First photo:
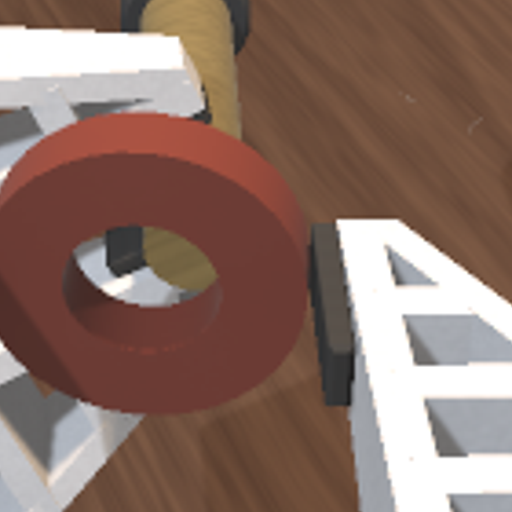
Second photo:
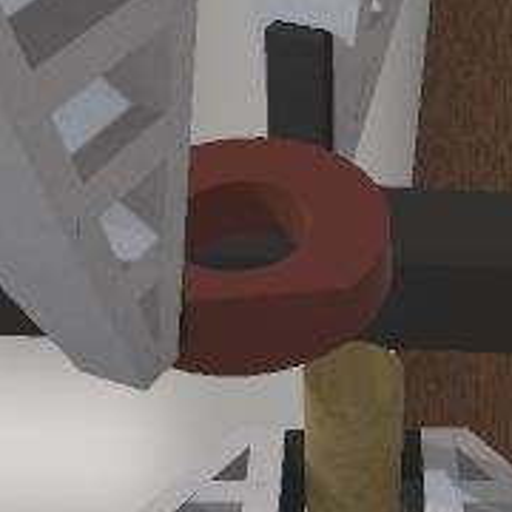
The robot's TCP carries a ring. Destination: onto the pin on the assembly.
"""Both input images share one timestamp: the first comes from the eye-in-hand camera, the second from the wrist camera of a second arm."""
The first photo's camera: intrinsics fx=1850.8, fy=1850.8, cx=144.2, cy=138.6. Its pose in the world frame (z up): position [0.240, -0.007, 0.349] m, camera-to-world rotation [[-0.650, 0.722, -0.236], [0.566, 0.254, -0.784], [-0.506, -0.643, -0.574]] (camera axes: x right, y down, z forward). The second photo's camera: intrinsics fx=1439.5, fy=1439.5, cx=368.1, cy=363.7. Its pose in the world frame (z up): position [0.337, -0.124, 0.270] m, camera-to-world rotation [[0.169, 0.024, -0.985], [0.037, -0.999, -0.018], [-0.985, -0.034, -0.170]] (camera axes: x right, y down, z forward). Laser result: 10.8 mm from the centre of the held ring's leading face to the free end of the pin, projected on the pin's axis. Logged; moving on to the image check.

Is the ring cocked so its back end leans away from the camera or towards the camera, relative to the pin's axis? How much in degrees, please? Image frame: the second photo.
6° towards
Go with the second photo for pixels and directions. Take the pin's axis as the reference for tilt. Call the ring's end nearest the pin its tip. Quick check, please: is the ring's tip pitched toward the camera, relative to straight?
No
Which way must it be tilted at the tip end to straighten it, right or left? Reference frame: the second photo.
left
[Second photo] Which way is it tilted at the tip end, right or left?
right
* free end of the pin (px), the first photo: (197, 247)
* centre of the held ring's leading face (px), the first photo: (149, 245)
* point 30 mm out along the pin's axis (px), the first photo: (210, 495)
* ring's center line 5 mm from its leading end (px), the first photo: (142, 283)
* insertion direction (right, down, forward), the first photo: [-0.01, -0.55, 0.83]
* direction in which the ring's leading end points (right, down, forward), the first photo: [0.11, -0.55, 0.83]
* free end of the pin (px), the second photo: (353, 372)
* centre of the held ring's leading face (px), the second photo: (245, 277)
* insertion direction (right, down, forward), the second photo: [-0.01, 0.79, 0.62]
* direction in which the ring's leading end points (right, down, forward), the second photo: [0.04, 0.72, 0.70]
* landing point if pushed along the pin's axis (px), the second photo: (250, 374)
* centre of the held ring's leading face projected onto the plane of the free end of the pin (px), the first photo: (147, 167)
